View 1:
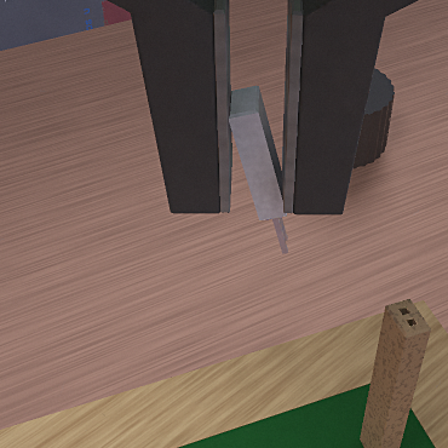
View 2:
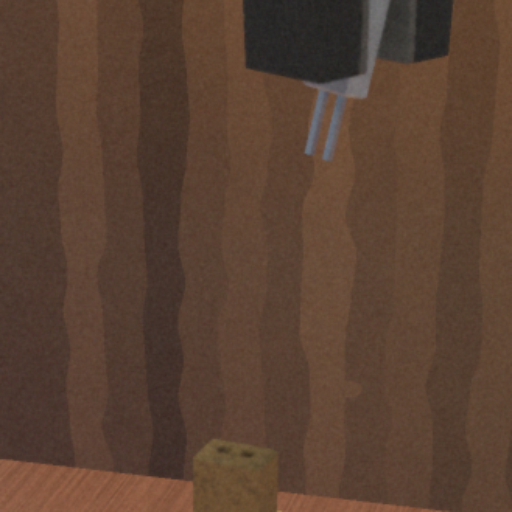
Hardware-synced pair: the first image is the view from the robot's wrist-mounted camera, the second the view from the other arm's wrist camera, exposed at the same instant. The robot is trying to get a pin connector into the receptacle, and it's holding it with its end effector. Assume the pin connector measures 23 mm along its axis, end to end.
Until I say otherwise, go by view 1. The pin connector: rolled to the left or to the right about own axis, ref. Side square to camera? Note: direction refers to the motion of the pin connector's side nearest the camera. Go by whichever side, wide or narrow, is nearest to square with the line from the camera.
left
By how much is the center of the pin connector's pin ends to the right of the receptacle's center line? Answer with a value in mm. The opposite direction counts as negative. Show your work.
Lower end at (285, 245), receptacle at (408, 316)
Gap along the axis ≈ 24.7 mm
Pushed straight in, it lands at (279, 357)
Its miss has a component of 121.1 px to the left
Scale that way ≈ 6.19 px/mm
Offset = 121.1 / 6.19 = 19.6 mm
So: -19.6
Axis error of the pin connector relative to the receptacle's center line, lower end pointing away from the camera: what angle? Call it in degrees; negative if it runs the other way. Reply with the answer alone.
-1
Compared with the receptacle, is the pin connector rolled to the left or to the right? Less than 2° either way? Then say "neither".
left
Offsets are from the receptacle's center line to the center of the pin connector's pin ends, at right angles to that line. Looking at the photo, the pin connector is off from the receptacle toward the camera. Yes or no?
Yes
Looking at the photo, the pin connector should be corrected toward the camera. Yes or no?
No
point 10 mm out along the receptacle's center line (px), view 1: (417, 274)
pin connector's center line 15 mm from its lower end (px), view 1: (259, 154)
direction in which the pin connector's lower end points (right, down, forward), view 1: [0.22, 0.72, 0.65]
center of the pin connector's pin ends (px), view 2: (318, 157)
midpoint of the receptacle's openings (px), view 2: (235, 451)
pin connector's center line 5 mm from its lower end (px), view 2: (329, 111)
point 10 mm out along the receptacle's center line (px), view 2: (235, 359)
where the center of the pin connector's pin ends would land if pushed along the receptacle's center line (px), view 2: (313, 371)
